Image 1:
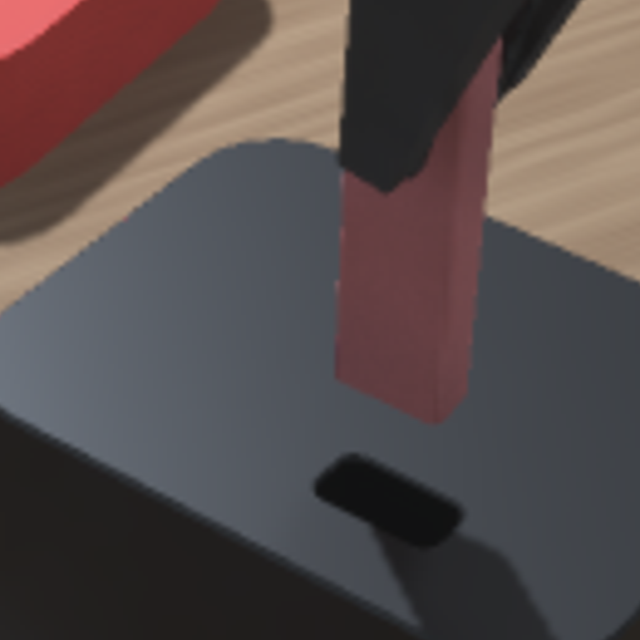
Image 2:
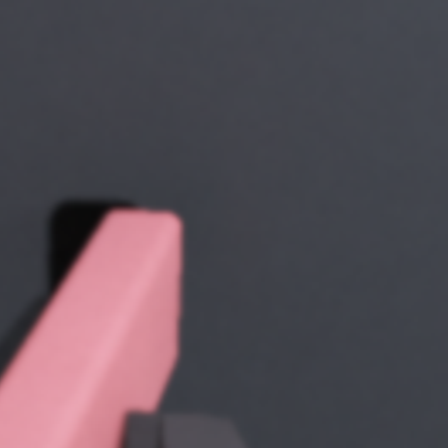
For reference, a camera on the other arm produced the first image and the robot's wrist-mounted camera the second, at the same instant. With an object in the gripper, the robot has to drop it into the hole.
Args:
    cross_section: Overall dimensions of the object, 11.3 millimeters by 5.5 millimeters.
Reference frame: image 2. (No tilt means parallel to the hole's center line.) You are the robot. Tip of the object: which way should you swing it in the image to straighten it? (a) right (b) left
b

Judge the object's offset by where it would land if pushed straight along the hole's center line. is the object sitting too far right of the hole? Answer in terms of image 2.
yes

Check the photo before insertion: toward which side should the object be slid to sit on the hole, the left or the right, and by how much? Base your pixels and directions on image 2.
The left, 3.4 mm

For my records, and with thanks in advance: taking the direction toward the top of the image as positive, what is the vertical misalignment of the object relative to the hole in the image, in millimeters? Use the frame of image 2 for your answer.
+2.3 mm
